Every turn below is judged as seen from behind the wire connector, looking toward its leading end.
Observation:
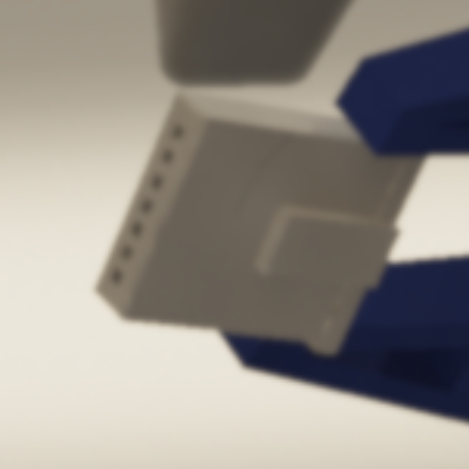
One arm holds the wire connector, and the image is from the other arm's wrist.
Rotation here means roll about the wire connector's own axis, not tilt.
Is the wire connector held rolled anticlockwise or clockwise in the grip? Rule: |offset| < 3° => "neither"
clockwise
